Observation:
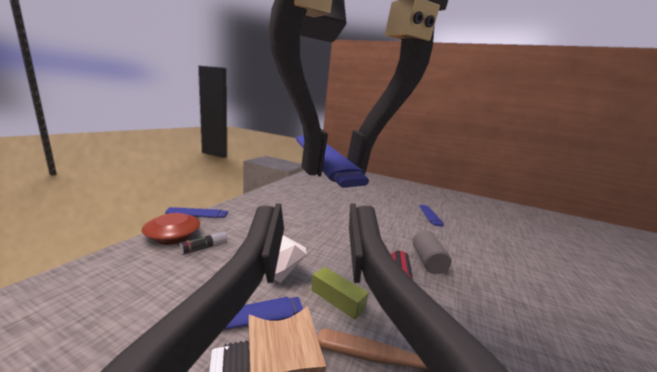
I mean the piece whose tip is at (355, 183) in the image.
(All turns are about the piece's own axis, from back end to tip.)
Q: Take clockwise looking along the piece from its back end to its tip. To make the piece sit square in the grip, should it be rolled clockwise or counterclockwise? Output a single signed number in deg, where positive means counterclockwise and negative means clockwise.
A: 3
